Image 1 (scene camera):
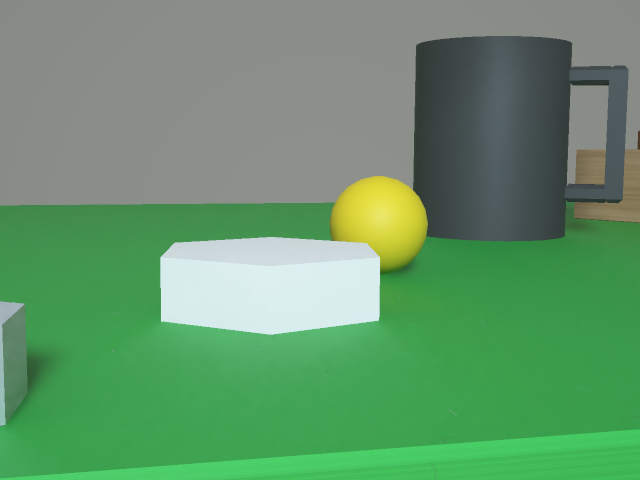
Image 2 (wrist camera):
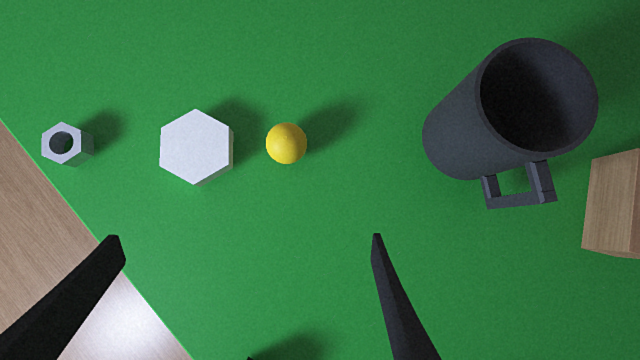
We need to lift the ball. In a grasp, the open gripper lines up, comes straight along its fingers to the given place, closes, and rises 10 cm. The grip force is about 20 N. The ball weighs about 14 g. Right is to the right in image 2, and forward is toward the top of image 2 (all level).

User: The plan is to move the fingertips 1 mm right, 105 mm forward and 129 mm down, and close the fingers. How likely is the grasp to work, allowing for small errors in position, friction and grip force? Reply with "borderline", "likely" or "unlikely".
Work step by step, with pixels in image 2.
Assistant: Open fingertips: [226, 105] and [340, 106]
Their height above the table: 36 mm
Way in: clear.
Between the pads: nothing. They close 7 mm to the side of it.
Answer: unlikely

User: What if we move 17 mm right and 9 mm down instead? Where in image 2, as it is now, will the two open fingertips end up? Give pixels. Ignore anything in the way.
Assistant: [179, 246] and [409, 244]

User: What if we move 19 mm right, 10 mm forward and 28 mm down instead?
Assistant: [201, 222] and [400, 221]

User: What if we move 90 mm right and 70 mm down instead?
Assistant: [345, 240] and [500, 239]
